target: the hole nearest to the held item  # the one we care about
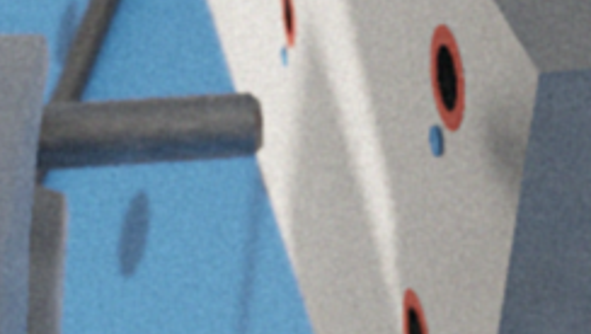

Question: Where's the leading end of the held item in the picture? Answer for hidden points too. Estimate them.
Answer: (262, 123)

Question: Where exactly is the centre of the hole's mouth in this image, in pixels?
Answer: (447, 77)

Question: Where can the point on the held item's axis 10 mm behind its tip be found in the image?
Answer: (96, 134)

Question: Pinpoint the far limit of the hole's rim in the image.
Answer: (436, 78)

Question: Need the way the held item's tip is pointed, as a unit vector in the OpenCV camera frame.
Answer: [0.99, -0.05, 0.10]

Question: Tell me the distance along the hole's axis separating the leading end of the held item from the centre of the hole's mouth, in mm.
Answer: 11.7

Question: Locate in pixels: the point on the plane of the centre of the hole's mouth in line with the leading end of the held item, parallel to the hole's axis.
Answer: (445, 104)

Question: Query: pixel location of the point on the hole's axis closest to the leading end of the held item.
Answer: (261, 96)

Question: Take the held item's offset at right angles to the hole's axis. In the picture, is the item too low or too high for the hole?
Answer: It's too low in the picture.

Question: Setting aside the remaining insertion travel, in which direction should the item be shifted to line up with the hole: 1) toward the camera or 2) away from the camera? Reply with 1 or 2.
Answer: 1

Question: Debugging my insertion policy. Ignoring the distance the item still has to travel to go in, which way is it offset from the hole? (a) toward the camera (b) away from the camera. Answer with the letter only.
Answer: b

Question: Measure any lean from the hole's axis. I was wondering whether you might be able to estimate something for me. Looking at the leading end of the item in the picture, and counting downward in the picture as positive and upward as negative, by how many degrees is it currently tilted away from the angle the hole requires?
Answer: +2°

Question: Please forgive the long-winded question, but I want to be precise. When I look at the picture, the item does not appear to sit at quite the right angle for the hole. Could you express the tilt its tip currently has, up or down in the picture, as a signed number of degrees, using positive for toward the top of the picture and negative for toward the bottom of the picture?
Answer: -2°

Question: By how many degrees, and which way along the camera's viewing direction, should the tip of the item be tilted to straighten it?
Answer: 5° away from the camera

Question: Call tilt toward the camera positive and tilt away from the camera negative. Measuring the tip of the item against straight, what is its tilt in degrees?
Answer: +5°

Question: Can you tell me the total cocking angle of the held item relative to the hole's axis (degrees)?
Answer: 6
